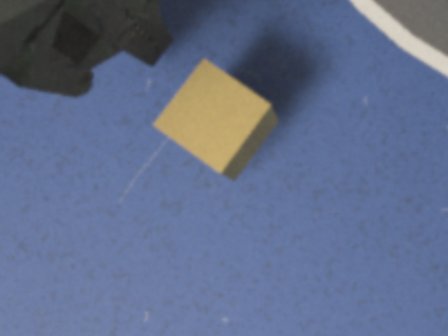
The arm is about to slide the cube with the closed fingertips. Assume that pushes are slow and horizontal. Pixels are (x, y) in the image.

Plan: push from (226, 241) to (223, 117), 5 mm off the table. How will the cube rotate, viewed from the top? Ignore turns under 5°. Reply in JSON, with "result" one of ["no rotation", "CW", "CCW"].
{"result": "CCW"}
